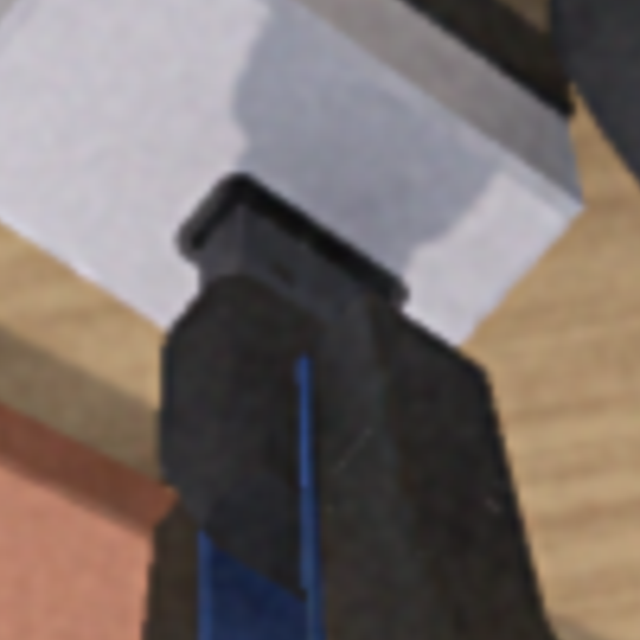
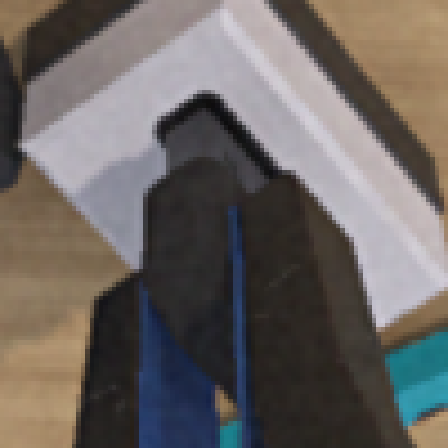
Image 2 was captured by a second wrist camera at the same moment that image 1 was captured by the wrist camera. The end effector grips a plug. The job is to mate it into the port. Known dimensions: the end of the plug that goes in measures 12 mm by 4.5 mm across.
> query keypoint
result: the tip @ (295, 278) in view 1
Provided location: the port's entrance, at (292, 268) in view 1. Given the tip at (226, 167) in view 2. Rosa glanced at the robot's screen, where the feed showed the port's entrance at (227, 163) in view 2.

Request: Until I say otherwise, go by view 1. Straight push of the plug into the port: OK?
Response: Yes. It's lined up and straight, so slide it straight in.
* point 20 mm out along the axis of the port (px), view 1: (296, 434)
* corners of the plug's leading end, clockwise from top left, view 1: (239, 200), (393, 304), (349, 354), (195, 252)
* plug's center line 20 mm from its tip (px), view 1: (300, 448)
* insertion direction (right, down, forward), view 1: [-0.02, -0.54, 0.84]
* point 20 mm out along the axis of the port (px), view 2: (233, 283)
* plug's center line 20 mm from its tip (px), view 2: (231, 287)
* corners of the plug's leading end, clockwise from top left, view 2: (164, 133), (205, 105), (286, 200), (246, 226)
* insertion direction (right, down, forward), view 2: [-0.02, -0.55, 0.84]
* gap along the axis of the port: 1.1 mm
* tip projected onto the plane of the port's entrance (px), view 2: (226, 161)
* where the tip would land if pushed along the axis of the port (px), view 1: (295, 270)
